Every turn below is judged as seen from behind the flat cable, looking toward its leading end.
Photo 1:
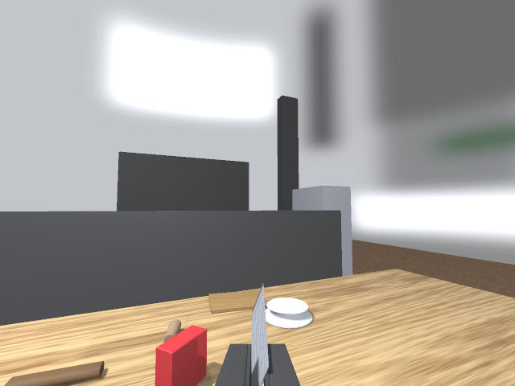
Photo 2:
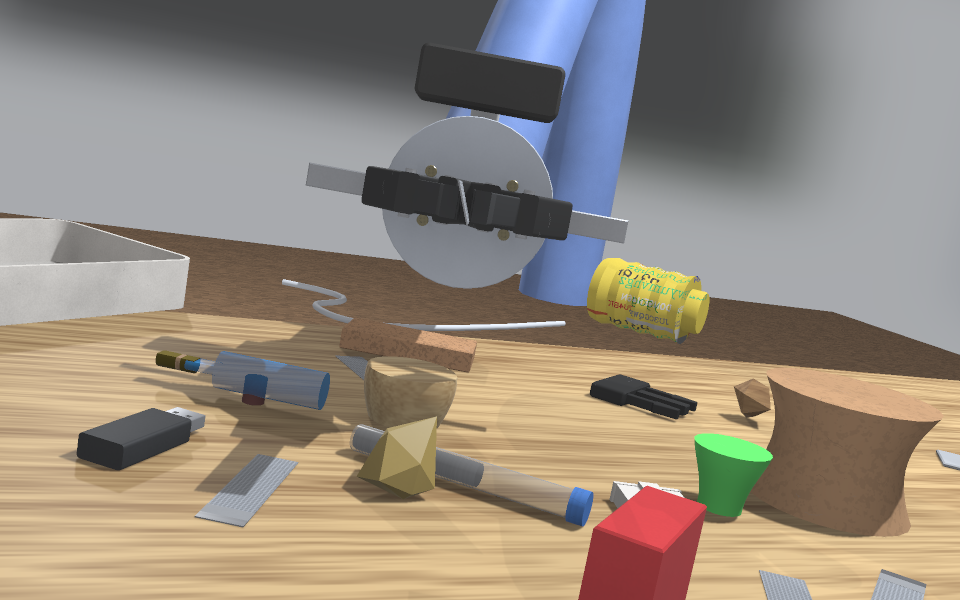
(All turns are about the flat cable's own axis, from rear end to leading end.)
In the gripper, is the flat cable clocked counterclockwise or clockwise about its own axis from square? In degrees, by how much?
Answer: clockwise, 21°

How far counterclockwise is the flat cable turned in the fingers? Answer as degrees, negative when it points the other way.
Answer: -21
